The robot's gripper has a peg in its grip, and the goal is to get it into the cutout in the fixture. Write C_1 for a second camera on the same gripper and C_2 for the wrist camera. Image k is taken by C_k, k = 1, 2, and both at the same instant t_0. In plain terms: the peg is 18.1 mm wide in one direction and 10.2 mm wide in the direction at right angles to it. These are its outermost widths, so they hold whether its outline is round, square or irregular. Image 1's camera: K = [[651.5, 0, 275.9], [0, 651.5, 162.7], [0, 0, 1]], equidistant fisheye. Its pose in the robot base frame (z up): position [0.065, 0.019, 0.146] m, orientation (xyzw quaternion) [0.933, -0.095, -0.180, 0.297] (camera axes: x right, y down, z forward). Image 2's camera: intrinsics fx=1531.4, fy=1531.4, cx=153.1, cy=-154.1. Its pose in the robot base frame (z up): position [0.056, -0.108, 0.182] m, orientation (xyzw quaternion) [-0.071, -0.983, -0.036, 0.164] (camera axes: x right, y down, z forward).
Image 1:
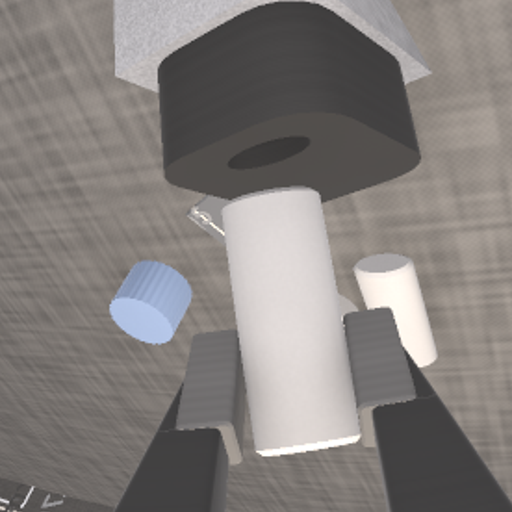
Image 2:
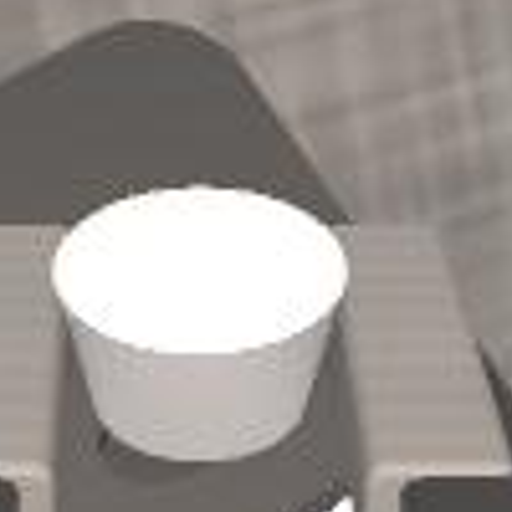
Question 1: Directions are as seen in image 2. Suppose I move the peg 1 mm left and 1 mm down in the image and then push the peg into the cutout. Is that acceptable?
Not yet. That move goes the wrong way. Swing the peg's rear end 2.2° up in the image, pivoting on its leading end. Twist it 31.2° counterclockwise, as seen from its rear end. Shift the peg 1 mm left and 1 mm up in the image. Then slide it straight in.
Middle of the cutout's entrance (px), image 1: (268, 153)
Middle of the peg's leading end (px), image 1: (269, 197)
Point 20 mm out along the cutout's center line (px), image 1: (282, 256)
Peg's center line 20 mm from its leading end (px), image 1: (286, 304)
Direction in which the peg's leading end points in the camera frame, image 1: [-0.15, -0.91, 0.38]
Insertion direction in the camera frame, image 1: [-0.13, -0.93, 0.35]
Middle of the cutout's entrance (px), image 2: (189, 407)
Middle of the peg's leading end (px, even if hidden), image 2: (199, 401)
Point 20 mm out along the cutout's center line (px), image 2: (193, 353)
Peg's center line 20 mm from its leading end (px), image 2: (199, 352)
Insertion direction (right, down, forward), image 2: [0.00, 0.53, 0.85]
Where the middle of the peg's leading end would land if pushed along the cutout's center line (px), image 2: (197, 423)
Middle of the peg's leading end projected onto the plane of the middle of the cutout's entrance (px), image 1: (263, 151)
